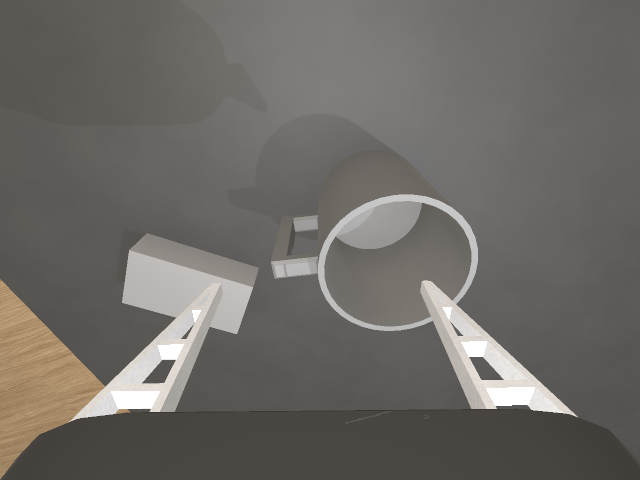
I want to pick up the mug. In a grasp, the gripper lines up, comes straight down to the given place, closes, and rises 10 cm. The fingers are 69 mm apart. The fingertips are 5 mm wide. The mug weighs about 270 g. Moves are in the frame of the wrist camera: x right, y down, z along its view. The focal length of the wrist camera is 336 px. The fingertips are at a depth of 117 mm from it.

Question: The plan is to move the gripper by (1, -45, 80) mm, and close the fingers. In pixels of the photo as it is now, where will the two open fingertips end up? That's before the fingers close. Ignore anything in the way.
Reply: (263, 191) and (381, 190)

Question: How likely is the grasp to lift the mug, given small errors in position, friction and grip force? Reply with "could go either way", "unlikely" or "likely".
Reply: could go either way

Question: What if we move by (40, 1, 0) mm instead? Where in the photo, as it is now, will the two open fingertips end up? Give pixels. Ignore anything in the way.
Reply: (336, 291) and (535, 289)

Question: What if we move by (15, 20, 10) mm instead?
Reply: (269, 338) and (453, 336)

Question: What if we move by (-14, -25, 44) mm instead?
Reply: (218, 222) and (363, 220)

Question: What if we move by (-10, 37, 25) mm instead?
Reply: (216, 367) and (380, 365)
